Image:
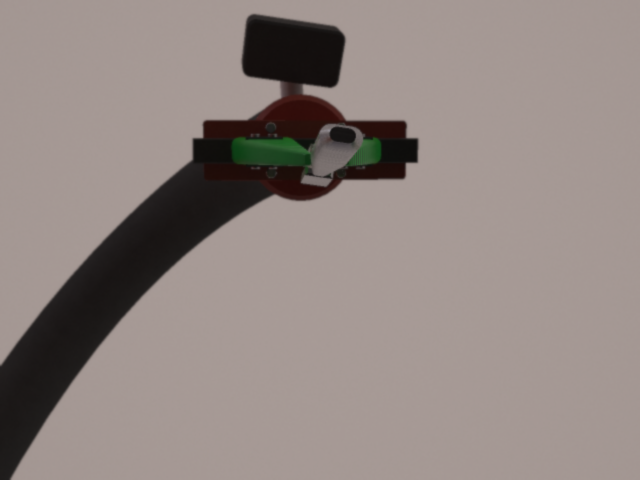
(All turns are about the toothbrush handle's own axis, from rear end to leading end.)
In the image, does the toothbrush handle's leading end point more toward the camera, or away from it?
Toward
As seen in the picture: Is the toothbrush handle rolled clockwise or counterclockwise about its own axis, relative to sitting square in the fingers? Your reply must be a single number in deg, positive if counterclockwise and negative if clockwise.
-8
